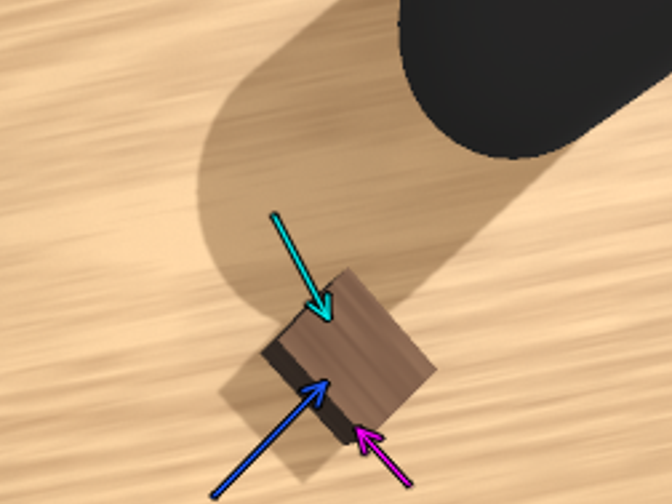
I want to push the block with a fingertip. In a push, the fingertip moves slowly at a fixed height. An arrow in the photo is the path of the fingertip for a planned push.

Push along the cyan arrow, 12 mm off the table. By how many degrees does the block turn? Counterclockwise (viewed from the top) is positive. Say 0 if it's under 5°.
0
